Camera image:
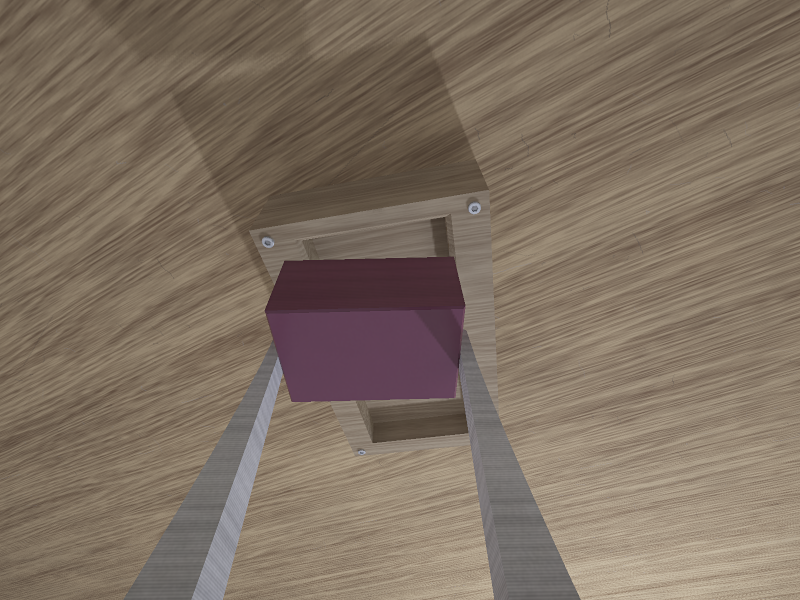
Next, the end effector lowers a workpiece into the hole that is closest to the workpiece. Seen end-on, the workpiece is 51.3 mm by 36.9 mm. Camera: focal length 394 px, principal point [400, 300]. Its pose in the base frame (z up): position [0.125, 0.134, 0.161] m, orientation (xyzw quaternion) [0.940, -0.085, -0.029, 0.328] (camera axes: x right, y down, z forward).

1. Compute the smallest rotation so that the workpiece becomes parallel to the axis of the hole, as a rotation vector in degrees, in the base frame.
[0, -1, 0]

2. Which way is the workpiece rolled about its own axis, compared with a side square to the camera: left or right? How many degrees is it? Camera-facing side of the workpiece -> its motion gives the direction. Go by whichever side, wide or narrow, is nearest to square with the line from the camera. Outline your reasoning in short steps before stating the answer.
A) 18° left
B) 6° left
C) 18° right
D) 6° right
Across its leading end, its midline runs from [297, 306] to [448, 303]
Square to the camera, that would run from [296, 300] to [447, 309]
So it's rolled about 6° left
Answer: B

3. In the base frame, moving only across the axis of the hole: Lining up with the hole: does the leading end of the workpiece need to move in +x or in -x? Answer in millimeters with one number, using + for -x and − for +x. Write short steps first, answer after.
Move right ≈ 3.0 mm, along [0.96, -0.27, 0.00]
Move away from the camera ≈ 7.9 mm, along [-0.27, -0.96, 0.00]
x: 3.0 × 0.96 + 7.9 × -0.27 = 0.7 mm
Answer: -0.7

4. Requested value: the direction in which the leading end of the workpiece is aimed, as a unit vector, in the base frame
[-0.02, -0.01, -1.00]

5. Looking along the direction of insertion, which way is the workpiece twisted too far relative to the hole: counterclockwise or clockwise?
clockwise

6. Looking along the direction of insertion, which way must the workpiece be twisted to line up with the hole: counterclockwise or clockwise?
counterclockwise

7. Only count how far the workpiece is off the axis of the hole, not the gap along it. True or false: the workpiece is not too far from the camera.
True
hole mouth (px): [383, 275]
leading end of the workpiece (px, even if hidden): [372, 305]
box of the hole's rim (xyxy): [300, 219, 456, 322]
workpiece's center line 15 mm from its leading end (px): [371, 336]
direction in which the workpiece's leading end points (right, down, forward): [-0.02, -0.61, 0.79]
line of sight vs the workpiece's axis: 39°

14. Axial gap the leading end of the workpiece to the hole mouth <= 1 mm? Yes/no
no
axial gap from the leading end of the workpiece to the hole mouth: 28.5 mm
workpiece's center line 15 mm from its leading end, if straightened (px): [370, 336]
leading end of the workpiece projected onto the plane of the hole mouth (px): [376, 258]
